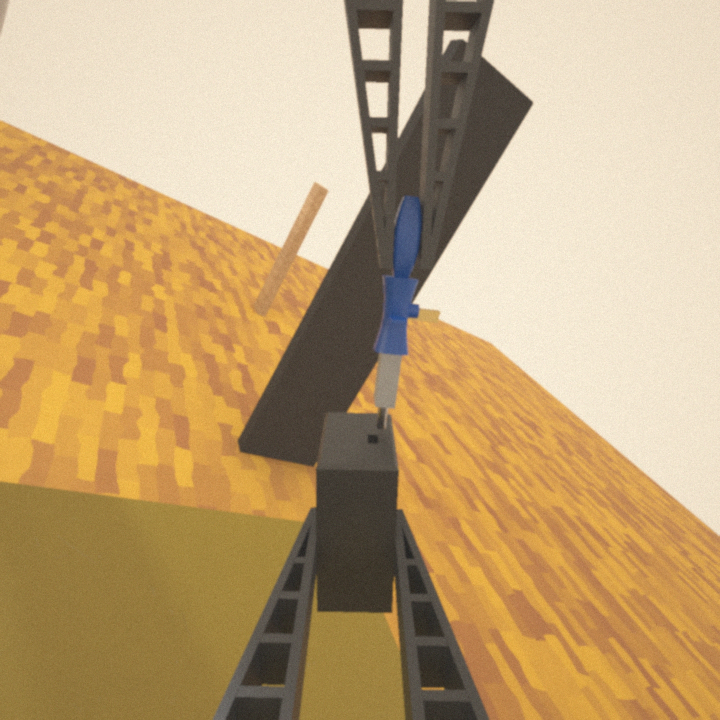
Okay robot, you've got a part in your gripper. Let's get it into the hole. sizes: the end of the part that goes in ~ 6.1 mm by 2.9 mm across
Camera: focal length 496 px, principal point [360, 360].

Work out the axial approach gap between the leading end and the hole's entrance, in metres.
0.0028 m
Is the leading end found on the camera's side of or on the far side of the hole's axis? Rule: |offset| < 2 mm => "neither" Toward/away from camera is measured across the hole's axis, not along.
Far side
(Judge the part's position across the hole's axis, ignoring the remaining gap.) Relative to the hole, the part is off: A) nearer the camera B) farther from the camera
B
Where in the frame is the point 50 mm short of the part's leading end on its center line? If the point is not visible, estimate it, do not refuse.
[401, 271]
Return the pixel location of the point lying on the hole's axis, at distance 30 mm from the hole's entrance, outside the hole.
[375, 348]
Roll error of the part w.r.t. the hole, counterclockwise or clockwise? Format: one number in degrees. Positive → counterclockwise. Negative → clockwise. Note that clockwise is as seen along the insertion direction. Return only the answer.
1
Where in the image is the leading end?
[380, 426]
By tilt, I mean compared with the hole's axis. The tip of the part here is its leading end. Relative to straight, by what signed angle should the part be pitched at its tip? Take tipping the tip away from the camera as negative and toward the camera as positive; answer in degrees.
-6°
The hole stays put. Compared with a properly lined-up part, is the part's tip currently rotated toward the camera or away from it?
The tip is rotated 6° toward the camera.
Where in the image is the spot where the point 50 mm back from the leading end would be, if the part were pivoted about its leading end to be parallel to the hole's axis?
[386, 271]
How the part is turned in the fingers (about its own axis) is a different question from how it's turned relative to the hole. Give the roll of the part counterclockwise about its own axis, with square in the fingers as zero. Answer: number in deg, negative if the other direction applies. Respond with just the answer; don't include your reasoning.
0
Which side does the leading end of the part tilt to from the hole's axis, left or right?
Left
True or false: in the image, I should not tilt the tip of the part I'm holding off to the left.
True
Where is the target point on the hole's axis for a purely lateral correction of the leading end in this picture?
[373, 430]
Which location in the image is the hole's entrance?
[372, 438]
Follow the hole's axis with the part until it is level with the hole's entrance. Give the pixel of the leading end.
[380, 433]
